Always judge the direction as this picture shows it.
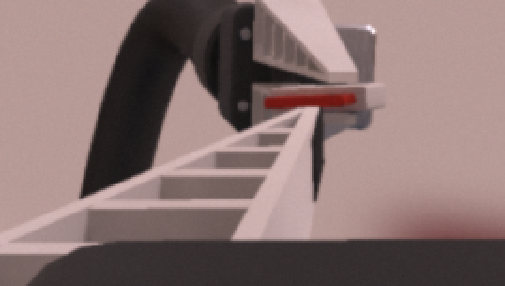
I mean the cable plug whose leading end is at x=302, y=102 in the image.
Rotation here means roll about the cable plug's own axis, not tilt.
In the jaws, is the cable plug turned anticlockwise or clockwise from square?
anticlockwise
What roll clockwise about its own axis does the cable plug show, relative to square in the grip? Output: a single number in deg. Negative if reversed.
-7
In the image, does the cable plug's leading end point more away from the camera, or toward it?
toward
